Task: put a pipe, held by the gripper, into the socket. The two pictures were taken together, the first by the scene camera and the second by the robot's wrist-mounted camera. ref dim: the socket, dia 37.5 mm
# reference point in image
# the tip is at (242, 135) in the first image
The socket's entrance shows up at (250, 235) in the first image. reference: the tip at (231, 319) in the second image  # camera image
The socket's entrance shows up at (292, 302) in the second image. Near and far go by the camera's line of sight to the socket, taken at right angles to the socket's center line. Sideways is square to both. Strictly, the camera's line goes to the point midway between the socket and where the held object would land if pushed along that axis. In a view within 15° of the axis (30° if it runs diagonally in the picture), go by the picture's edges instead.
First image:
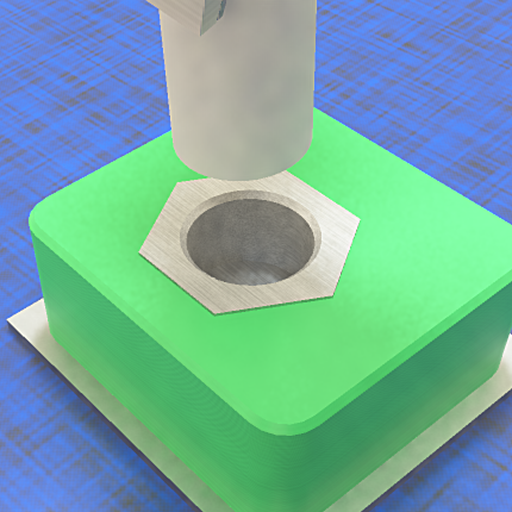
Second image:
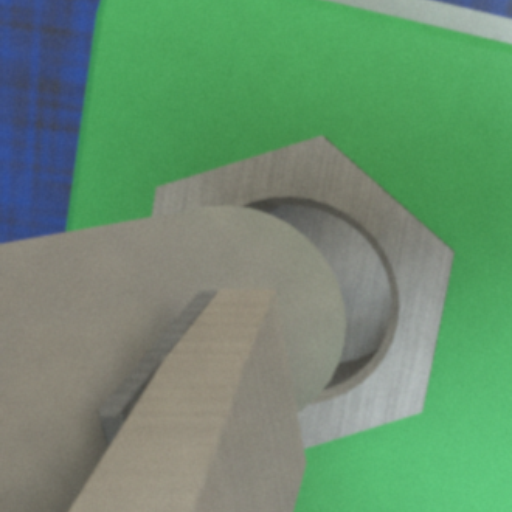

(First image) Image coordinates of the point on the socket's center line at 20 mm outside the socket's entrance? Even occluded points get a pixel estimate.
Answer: (251, 181)
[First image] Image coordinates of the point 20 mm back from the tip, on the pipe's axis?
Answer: (239, 70)
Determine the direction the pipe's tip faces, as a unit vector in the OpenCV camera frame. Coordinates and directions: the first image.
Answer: [0.09, 0.63, 0.77]
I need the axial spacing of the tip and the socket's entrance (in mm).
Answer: 34.0
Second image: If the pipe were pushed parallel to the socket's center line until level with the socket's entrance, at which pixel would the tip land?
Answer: (290, 285)
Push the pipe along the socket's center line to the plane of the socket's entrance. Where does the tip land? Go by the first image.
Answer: (240, 231)
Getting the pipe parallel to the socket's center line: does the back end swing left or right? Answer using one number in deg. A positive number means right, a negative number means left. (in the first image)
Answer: 3
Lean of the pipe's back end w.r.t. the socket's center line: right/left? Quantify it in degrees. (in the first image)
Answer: 3° left
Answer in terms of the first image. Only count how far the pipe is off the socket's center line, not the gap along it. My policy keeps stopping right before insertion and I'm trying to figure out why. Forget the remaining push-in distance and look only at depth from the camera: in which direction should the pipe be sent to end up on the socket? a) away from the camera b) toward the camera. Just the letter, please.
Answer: b
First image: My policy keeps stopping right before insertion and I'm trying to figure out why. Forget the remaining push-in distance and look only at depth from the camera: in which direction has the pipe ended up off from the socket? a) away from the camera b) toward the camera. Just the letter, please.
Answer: a
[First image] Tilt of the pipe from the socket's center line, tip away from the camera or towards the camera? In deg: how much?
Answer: 2° away
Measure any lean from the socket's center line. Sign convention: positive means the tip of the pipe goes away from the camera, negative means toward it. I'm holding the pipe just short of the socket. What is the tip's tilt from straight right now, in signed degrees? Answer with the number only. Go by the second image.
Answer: -2
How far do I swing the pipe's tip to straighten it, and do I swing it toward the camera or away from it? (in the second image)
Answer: 2°, away from the camera
